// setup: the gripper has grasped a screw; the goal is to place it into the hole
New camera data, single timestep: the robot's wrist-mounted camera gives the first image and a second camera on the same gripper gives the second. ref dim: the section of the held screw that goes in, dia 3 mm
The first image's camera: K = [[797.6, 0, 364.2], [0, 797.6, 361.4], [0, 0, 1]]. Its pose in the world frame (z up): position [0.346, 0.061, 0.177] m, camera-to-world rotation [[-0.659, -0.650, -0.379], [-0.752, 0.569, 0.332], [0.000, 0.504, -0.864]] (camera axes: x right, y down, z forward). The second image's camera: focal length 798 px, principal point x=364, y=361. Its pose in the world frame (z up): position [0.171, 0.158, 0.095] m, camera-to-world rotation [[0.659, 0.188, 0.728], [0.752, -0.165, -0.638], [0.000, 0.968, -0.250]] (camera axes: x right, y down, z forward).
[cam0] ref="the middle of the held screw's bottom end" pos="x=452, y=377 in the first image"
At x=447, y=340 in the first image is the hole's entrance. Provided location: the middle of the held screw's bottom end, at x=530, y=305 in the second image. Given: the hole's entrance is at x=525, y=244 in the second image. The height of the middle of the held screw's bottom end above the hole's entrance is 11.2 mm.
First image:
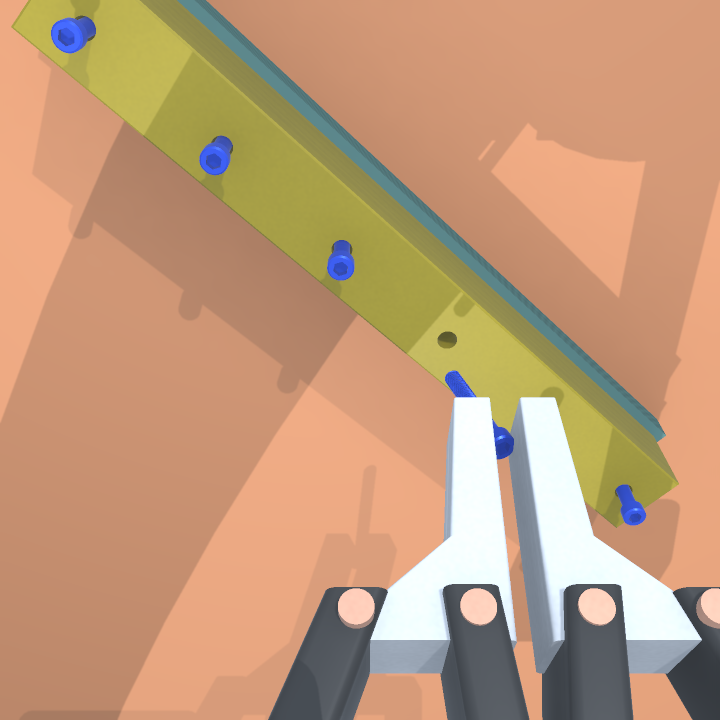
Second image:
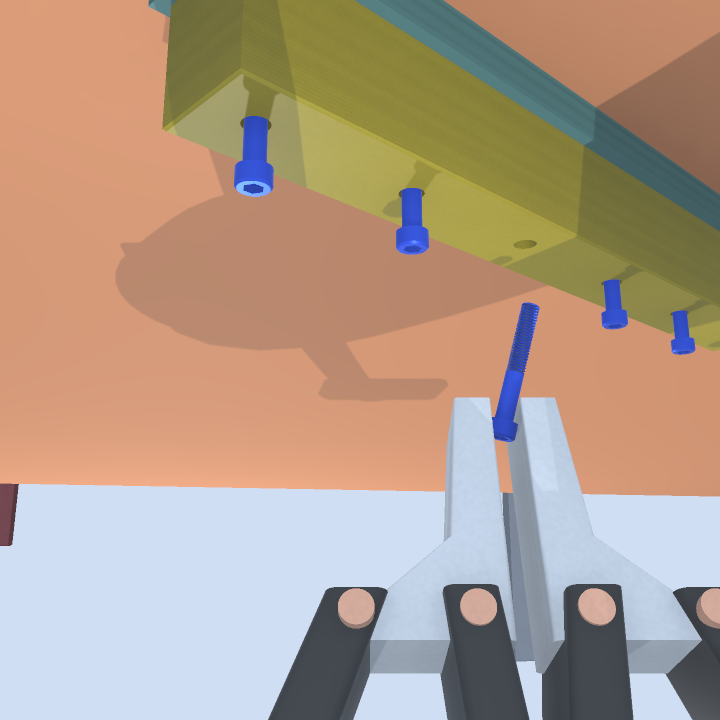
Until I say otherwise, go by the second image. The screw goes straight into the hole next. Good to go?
No. Swing the screw's tail end 15 degrees right and 4 degrees to the far side, pivoting on its tip. Shift the screw 1 mm to the far side. Then slide it straight in.

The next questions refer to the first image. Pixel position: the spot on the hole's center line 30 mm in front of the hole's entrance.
x=464, y=430

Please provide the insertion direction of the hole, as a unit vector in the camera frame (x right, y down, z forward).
[0.00, -0.50, 0.86]

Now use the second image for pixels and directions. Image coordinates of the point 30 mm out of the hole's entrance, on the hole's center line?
x=534, y=423

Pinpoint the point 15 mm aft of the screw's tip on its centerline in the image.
x=510, y=394

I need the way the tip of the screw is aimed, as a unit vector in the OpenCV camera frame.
[0.27, -0.93, 0.24]

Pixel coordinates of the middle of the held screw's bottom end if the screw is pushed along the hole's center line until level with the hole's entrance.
x=527, y=240

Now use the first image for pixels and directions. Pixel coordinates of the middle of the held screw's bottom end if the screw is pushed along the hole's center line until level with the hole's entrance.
x=446, y=346
